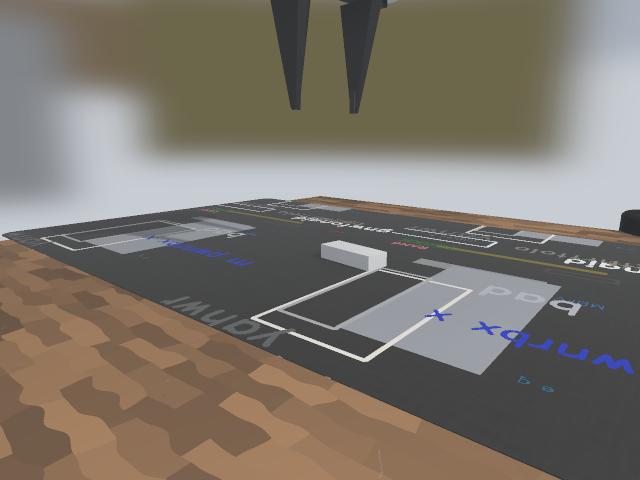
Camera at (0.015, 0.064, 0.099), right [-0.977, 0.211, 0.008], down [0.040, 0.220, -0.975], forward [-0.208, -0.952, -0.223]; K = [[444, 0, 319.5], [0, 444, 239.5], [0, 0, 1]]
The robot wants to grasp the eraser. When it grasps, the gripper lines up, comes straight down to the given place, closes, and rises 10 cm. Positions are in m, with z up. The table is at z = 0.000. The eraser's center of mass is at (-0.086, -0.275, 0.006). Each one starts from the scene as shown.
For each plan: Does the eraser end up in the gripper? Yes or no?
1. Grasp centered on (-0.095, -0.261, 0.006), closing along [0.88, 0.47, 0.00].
Yes
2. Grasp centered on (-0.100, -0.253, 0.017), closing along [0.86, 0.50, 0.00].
No
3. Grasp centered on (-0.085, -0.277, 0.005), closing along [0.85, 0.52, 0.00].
Yes
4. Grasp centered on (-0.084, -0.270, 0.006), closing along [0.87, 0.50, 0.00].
Yes
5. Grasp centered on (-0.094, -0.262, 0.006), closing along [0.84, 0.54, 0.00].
Yes
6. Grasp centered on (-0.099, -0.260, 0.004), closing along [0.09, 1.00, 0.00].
No
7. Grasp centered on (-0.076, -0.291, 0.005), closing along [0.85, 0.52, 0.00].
Yes
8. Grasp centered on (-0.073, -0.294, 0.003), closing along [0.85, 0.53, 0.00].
Yes
